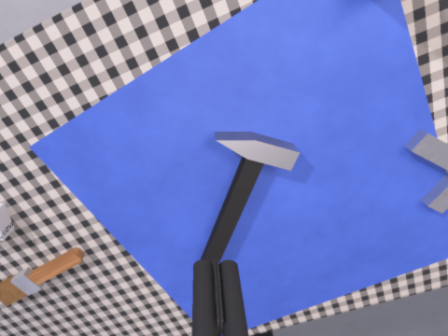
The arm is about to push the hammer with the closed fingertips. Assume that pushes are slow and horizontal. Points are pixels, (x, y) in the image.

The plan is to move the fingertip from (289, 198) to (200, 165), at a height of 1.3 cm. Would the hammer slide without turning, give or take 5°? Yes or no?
No
